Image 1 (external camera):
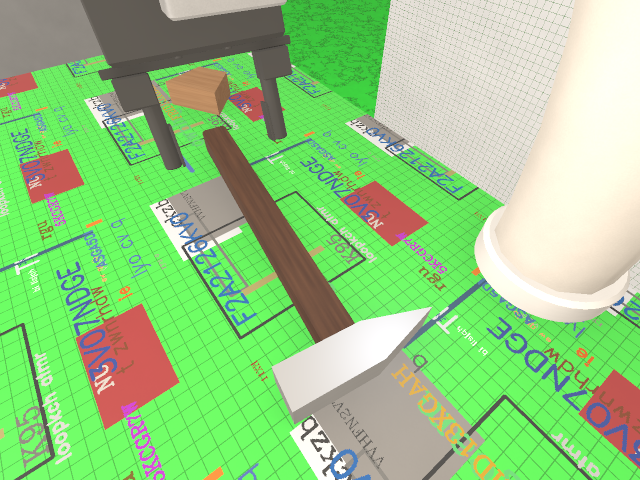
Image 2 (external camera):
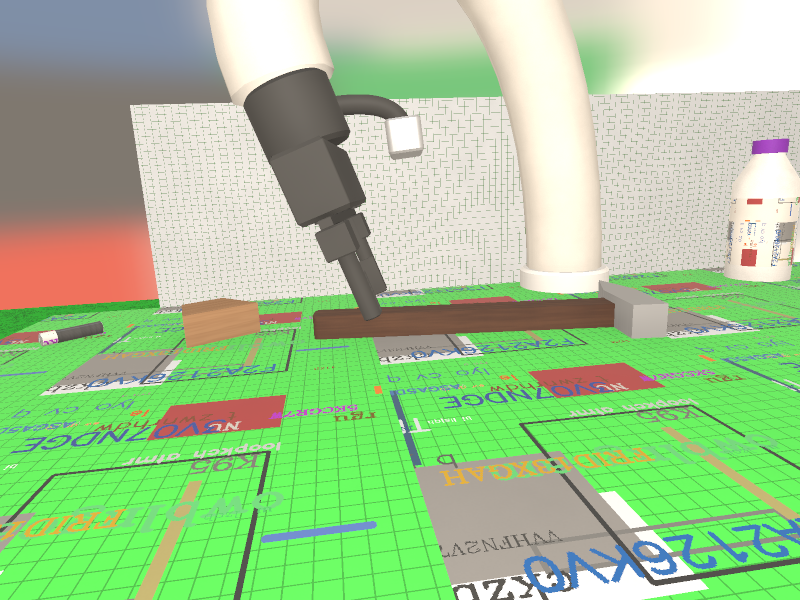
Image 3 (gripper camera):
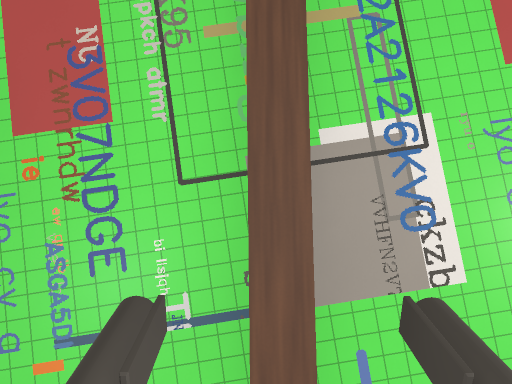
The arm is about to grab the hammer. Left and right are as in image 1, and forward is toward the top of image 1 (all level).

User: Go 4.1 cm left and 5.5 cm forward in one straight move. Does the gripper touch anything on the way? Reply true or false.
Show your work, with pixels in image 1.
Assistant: Path of the gripper's tip: (229, 151) to (194, 114)
Height above the table: 2.4 cm to 2.4 cm
Nothing is in the way.
Answer: false
